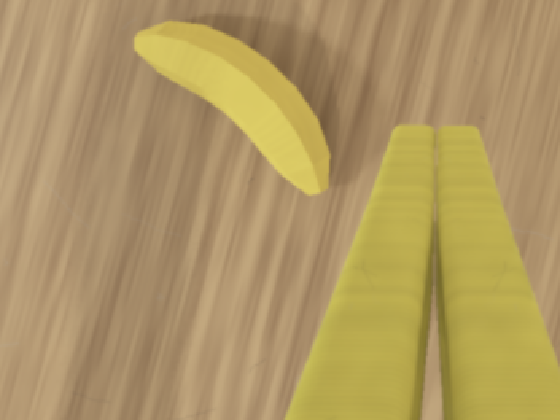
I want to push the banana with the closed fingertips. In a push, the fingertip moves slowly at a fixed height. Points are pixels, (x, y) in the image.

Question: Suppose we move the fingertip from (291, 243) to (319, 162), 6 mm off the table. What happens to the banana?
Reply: It slides, and turns counterclockwise by about 15° (seen from above).
